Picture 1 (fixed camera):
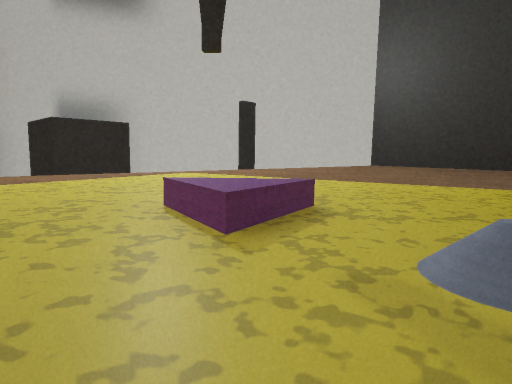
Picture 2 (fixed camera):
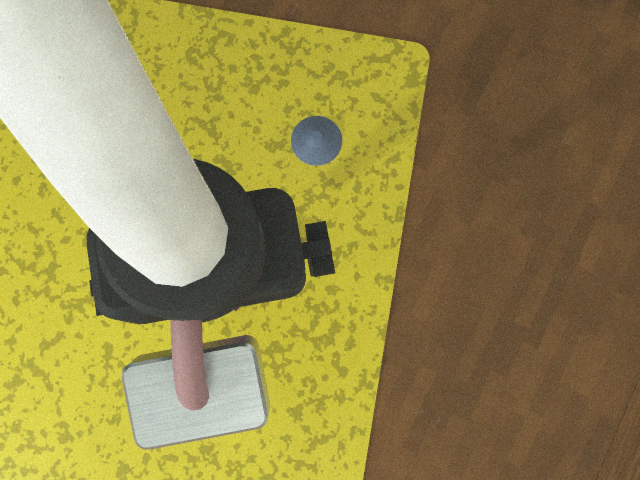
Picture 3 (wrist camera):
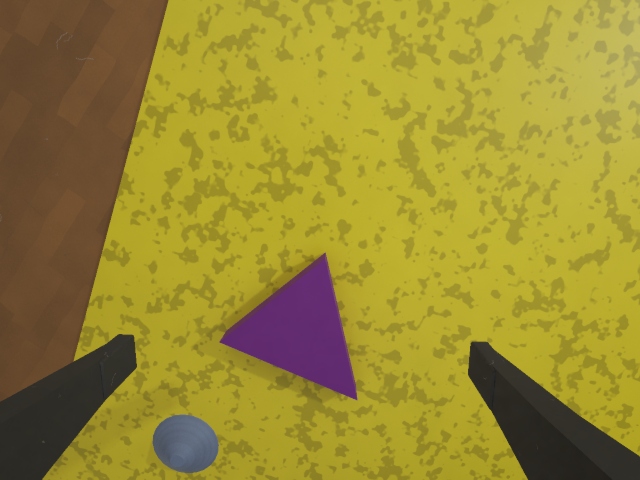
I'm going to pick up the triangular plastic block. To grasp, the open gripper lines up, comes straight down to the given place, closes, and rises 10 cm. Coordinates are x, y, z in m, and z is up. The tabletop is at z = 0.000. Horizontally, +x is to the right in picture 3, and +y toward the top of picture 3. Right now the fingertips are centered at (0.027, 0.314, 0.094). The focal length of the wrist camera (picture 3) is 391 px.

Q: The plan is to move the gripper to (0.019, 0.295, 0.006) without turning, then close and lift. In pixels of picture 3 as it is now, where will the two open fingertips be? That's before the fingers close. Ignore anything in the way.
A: (203, 307) and (397, 311)

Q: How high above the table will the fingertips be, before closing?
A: 0.006 m

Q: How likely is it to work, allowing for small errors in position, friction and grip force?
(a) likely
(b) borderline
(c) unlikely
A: b

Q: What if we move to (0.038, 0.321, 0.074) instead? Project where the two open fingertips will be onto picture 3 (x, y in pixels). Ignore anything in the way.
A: (189, 308) and (483, 314)
